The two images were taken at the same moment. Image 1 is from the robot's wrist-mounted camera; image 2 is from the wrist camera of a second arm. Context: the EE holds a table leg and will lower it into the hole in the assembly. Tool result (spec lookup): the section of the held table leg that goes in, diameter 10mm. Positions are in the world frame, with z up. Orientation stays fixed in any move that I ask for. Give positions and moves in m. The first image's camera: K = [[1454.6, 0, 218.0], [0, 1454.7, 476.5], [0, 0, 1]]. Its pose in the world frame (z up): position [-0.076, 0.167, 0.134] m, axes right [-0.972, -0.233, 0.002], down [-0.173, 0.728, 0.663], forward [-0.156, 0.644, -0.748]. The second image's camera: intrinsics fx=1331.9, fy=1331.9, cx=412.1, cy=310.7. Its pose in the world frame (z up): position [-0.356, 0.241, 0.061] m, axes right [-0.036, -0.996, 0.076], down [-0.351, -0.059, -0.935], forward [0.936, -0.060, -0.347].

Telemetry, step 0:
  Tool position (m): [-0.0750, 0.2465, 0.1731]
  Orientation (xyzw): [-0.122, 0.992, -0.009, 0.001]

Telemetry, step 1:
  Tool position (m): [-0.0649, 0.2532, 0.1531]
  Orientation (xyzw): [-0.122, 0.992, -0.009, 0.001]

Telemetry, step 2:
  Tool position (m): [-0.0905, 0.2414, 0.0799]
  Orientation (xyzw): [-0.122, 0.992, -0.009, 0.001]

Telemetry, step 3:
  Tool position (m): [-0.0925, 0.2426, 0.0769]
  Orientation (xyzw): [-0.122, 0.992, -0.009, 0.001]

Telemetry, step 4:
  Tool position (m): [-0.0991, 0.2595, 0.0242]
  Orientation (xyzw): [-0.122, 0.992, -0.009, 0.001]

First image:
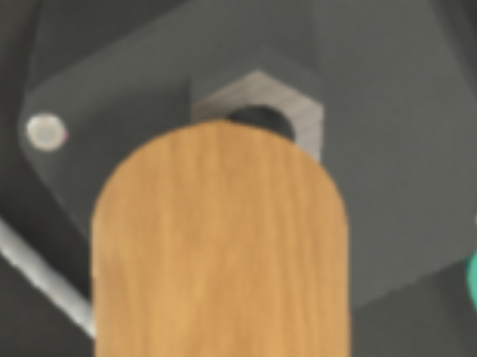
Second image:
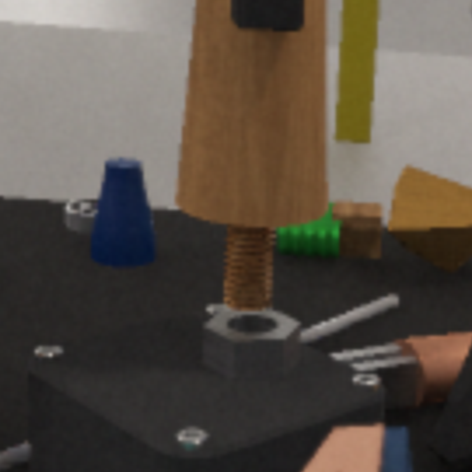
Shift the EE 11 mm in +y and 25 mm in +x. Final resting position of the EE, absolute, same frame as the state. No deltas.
[-0.0741, 0.2705, 0.0242]
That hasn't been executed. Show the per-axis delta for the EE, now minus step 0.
[-0.0241, 0.0130, -0.1489]
